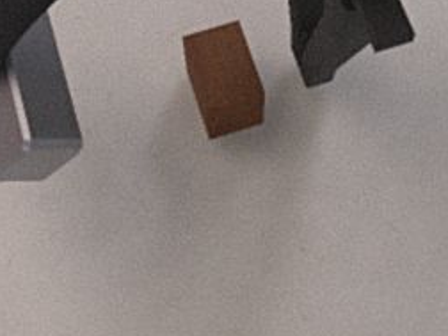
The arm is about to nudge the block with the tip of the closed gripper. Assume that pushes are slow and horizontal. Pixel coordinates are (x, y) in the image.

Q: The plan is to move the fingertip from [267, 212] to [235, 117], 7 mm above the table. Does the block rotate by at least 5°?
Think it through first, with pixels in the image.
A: In the image, it goes mostly up.
The center of mass is at [223, 81]. Projected to the push's height, it's at [224, 90].
The push's line passes through the center of mass.
Pushing up, through the center of mass, slides it with almost no turn.
Answer: No.
